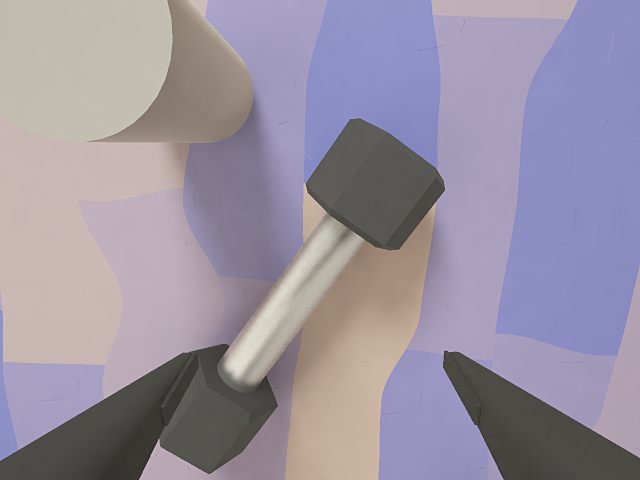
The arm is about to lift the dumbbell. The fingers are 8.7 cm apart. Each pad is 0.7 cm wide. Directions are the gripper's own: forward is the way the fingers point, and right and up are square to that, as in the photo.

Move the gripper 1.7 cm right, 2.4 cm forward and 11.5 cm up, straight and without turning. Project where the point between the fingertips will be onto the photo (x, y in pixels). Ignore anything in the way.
(368, 22)

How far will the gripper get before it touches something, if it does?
About 7.0 cm

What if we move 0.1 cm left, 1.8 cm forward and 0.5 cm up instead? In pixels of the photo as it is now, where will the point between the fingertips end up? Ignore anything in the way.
(318, 325)

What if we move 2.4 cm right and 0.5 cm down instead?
(388, 372)

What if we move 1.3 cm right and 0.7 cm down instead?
(355, 377)

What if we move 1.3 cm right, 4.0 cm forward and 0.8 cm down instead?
(349, 329)

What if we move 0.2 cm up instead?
(320, 353)

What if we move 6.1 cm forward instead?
(320, 296)

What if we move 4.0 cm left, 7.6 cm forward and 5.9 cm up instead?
(239, 176)

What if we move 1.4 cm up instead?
(320, 323)
